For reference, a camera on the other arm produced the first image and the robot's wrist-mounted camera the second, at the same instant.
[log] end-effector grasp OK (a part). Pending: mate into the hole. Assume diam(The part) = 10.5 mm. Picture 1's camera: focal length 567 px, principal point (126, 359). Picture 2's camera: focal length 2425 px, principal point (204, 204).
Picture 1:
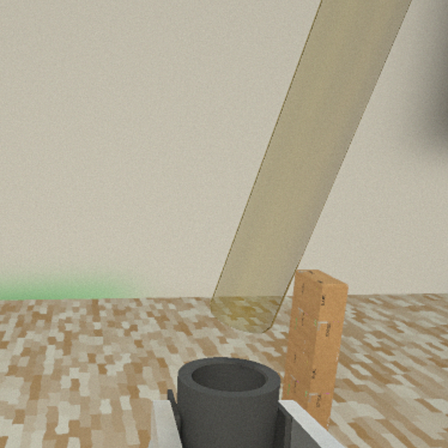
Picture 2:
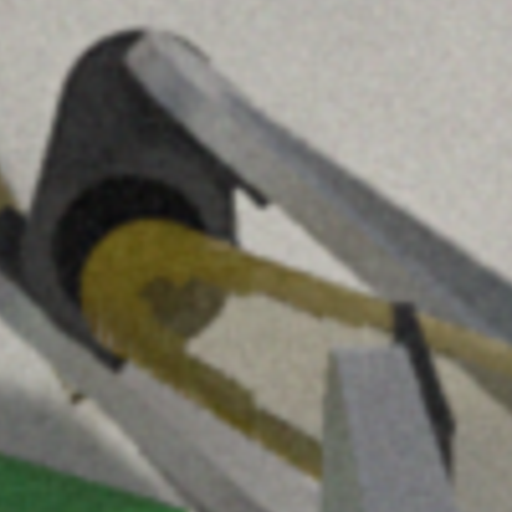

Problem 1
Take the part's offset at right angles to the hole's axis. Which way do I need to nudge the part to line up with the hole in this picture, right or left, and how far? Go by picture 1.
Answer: Left, 1.0 mm
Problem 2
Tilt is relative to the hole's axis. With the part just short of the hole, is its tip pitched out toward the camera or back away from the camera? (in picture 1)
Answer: Back away from the camera
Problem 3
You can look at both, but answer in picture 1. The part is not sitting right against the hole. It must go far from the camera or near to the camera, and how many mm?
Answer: Far from the camera, by 1.0 mm.
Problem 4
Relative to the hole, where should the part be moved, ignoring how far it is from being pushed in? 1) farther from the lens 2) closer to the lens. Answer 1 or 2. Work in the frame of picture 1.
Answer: 1
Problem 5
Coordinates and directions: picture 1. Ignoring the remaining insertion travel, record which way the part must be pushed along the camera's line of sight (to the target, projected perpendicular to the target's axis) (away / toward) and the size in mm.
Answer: Away, 1.0 mm
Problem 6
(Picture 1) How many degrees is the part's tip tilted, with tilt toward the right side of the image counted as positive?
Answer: -16.2°
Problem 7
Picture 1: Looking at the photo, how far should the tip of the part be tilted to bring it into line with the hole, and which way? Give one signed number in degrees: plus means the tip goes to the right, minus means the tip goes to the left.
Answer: 16.2°
